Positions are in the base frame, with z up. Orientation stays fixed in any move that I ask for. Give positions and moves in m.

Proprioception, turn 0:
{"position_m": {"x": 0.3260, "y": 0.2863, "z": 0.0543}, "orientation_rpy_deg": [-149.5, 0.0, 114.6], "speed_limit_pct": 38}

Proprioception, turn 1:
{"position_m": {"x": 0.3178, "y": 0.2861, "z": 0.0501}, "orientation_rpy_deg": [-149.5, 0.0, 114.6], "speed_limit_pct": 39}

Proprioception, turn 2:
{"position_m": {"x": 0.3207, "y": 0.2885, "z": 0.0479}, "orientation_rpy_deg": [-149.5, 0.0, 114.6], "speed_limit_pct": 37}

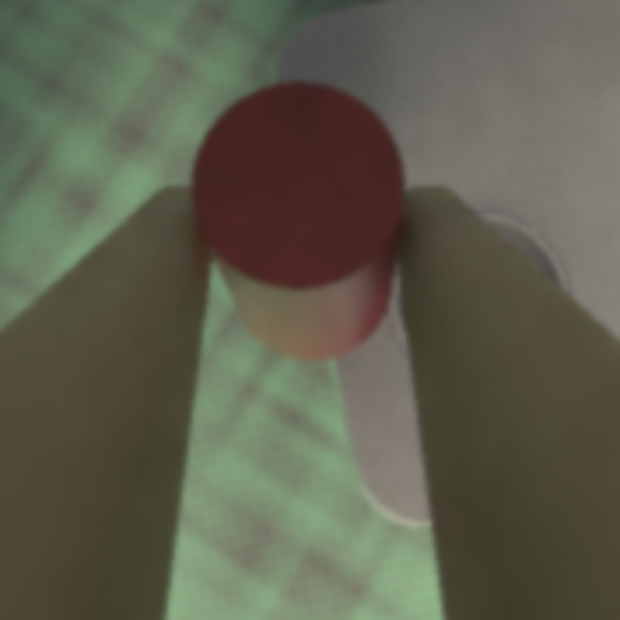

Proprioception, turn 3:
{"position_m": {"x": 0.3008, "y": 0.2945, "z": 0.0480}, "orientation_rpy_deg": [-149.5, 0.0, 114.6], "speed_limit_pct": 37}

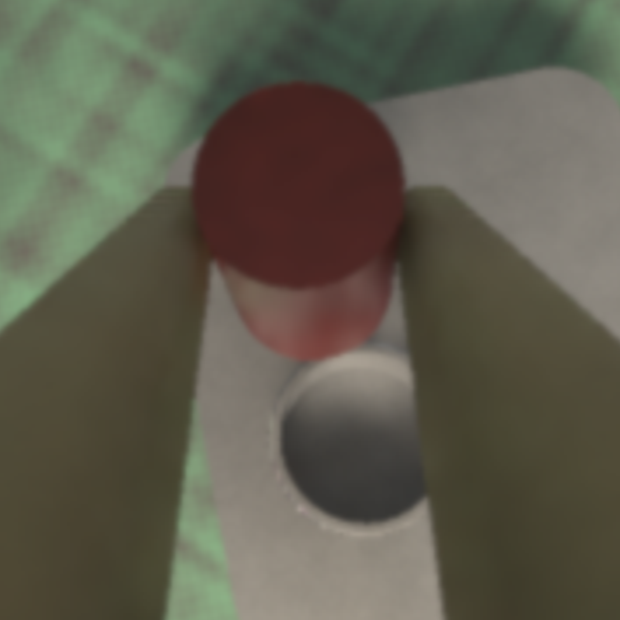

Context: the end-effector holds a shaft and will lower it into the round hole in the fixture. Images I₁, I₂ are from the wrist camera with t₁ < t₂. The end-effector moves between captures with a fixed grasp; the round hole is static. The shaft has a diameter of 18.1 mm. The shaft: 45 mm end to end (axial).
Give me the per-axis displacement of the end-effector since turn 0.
{"x": -0.0252, "y": 0.0082, "z": -0.0063}
